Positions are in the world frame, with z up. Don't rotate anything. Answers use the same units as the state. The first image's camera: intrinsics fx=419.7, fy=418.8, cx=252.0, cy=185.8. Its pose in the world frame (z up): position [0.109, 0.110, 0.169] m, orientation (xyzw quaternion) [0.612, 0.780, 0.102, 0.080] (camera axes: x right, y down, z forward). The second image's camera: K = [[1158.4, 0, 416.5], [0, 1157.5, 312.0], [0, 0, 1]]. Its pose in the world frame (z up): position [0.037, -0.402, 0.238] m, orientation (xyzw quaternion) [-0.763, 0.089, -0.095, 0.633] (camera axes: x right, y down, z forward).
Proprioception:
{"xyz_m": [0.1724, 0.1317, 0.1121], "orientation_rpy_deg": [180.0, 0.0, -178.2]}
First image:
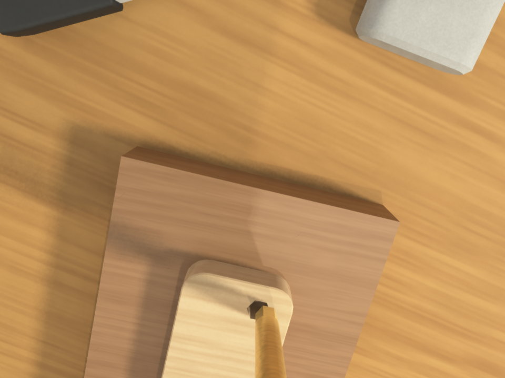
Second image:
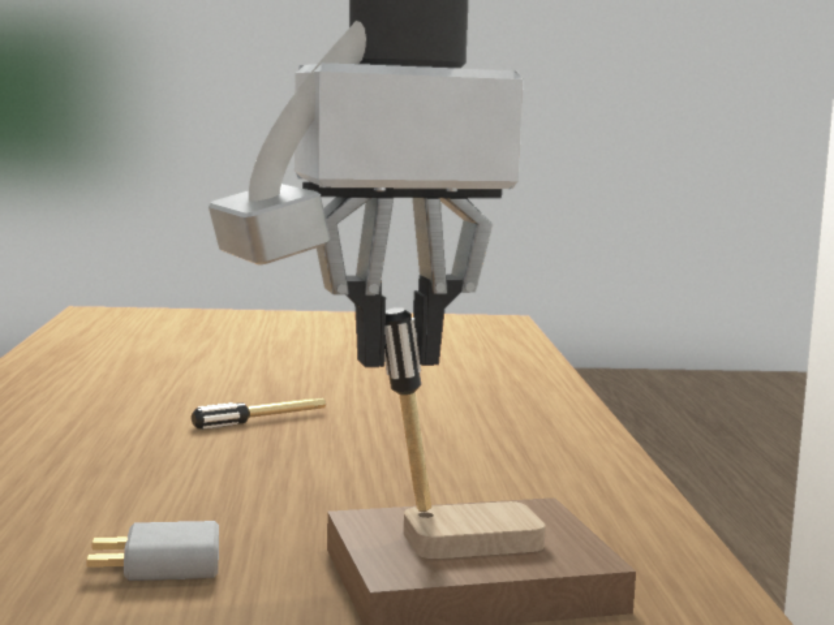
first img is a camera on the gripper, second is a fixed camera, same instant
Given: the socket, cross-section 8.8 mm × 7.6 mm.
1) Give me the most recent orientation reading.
[180.0, 0.0, -178.2]
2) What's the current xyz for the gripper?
[0.1724, 0.1317, 0.1121]
